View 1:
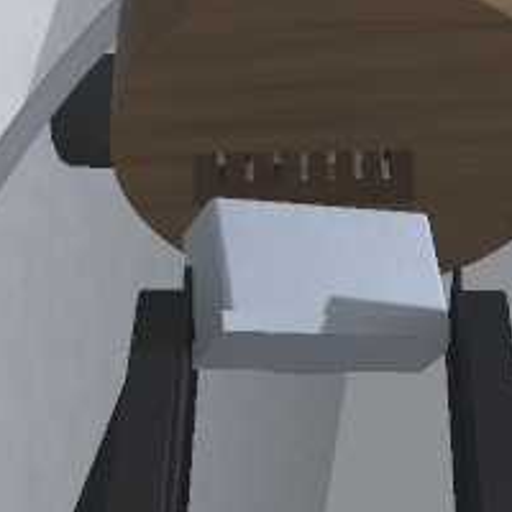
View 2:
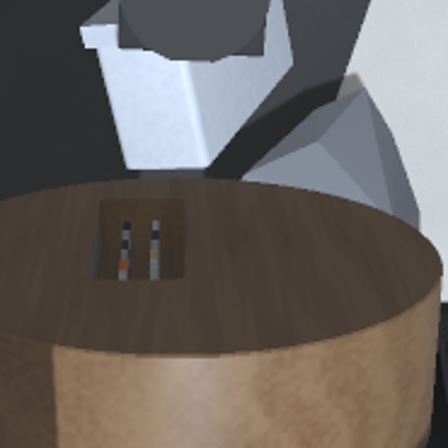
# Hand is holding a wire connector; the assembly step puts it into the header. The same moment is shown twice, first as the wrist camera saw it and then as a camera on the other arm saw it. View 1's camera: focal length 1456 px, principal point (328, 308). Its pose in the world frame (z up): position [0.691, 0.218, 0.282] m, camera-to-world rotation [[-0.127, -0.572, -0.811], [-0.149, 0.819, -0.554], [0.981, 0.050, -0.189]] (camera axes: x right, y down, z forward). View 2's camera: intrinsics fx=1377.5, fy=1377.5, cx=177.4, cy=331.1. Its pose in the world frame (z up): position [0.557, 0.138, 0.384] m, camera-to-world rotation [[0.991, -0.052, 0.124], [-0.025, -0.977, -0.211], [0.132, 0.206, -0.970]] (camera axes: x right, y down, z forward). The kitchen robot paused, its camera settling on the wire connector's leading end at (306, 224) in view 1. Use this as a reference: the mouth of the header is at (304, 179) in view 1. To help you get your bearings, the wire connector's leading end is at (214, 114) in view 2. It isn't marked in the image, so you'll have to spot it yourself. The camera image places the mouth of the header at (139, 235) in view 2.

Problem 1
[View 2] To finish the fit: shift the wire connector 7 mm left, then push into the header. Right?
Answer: No. Tilt the wire connector's rear end 12° right and 8° farther from the camera, pivoting on its leading end. Roll it 24° counterclockwise, as seen from its rear end. Then make that move, and slide it straight in.

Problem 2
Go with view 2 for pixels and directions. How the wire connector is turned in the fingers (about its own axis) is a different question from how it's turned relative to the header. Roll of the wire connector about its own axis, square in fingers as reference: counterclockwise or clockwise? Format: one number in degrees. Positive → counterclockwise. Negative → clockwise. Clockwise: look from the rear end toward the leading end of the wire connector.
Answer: -25
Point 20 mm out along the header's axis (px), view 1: (309, 329)
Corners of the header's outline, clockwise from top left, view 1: (188, 153), (419, 149), (414, 203), (194, 208)
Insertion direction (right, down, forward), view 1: [-0.03, -0.81, 0.58]
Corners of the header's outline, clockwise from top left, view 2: (99, 199), (184, 199), (185, 279), (85, 279)
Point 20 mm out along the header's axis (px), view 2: (136, 33)
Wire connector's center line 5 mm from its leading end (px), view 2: (204, 65)
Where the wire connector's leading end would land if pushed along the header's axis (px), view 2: (213, 235)
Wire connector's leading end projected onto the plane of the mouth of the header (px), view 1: (303, 133)

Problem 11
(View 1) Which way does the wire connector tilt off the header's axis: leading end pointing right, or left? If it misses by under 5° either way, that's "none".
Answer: Left
